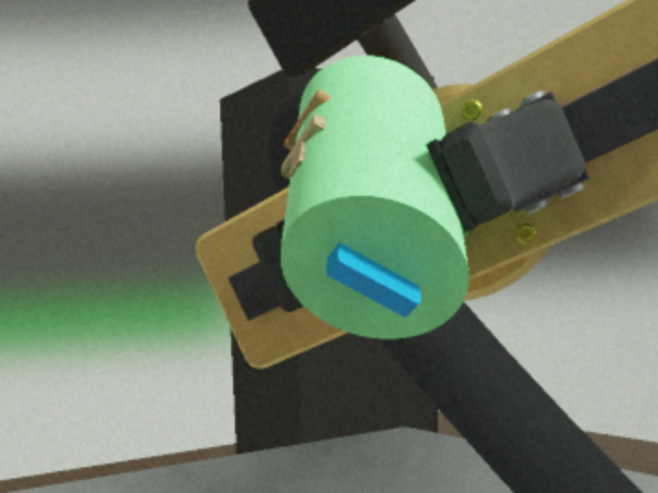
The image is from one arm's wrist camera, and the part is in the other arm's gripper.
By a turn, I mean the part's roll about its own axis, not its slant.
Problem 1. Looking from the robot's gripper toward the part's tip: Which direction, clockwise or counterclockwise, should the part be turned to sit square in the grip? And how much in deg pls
counterclockwise, 27.7°
